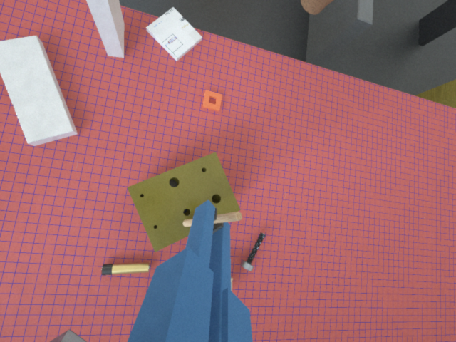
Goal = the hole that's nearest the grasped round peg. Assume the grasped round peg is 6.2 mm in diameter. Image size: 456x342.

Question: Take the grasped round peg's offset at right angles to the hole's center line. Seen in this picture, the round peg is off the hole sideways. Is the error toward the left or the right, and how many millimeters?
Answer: Toward the left, 1.4 mm
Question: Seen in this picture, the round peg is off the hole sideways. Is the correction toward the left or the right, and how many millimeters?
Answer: Toward the right, 1.4 mm
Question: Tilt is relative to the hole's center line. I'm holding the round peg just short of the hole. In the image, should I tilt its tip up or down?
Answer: Up
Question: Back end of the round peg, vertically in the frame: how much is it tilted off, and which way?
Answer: 9°, up
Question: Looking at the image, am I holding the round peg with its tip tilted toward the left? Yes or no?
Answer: Yes
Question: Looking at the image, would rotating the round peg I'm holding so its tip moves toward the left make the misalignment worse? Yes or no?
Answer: Yes
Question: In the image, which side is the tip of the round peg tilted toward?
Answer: Left
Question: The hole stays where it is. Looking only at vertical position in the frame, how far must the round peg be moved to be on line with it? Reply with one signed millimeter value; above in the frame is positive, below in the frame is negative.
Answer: +9.7 mm
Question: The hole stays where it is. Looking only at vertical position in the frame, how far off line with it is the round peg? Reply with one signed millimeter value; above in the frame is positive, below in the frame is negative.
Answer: -9.7 mm
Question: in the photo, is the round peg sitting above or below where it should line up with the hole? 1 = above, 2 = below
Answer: 2
